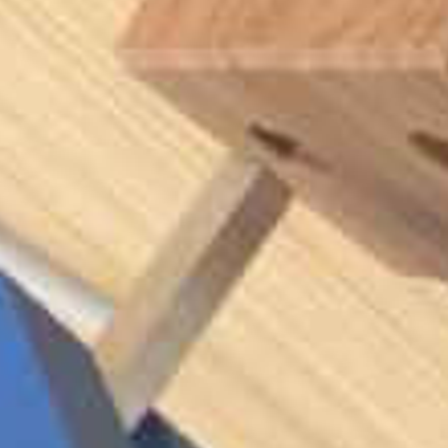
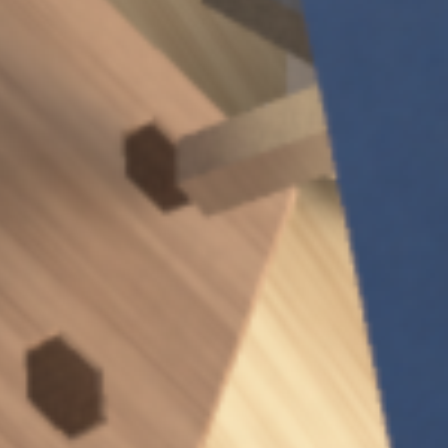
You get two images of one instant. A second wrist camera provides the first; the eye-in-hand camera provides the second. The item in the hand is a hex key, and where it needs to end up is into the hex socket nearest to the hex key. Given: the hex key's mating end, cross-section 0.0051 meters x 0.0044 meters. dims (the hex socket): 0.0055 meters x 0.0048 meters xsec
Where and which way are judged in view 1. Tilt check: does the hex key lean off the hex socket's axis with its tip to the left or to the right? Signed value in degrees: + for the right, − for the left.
4
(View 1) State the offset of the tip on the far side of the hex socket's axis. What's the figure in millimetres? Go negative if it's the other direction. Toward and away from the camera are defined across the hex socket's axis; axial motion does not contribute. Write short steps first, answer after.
View 1: tip at [260, 178], hex socket at [288, 152]
View 2: tip at [200, 174], hex socket at [159, 164]
Let g be the gap along the axis, d the offset away from view 1's camera, and s the offset to the right in view 1
s ≈ -0.6 mm
In view 1 it looks 2.1 mm out along the axis: 0.97 g + 0.26 d = 2.1
In view 2 it looks 1.6 mm across the axis (down is positive): -0.77 d - 0.64 s = 1.6
Solving: g = 2.6 mm, d = -1.6 mm
Answer: -1.6
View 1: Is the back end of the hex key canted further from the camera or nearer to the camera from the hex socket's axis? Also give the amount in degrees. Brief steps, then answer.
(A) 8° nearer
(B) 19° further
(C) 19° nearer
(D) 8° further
If it were straight, the hex key would be seen about 76° from end-on
It's seen about 68° from end-on
Its back end leans 76 - 68 = 8° nearer to the camera, so its tip points further from the camera
Answer: A
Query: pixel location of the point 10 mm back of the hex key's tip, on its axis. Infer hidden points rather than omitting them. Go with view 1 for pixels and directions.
[164, 314]
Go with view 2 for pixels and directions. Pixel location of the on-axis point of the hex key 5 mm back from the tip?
[269, 149]
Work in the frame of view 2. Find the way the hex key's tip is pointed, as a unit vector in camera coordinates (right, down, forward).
[-0.71, 0.39, 0.59]
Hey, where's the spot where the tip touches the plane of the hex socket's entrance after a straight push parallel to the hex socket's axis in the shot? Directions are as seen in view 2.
[168, 193]
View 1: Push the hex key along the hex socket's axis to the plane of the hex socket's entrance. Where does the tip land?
[283, 140]
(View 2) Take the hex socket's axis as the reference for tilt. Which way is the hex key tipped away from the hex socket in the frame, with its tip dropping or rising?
rising
